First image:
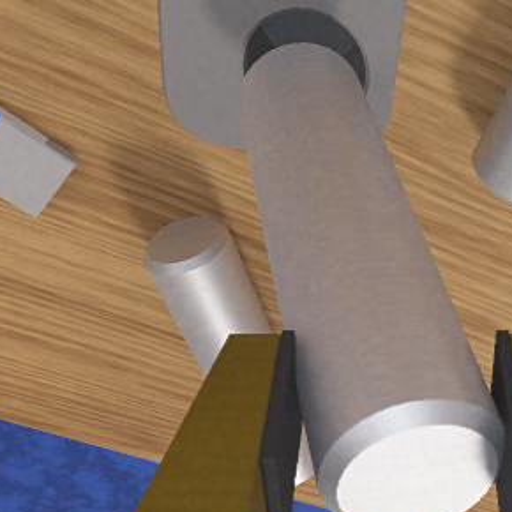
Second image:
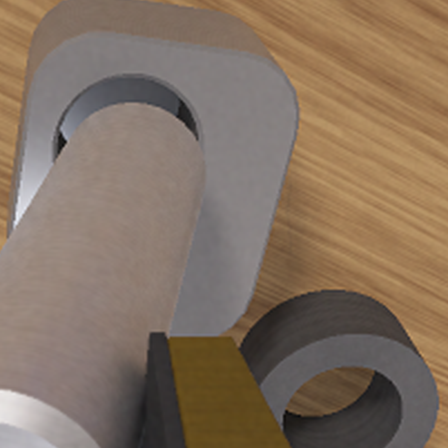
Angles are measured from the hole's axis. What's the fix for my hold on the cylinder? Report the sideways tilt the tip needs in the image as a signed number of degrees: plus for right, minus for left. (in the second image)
-12°
